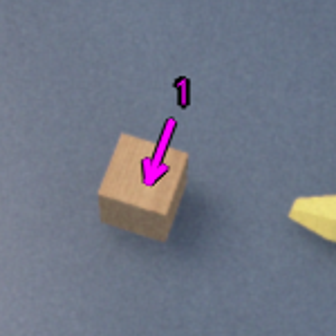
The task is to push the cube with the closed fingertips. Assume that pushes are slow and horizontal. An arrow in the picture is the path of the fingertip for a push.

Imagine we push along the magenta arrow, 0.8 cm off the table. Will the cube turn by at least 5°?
No.
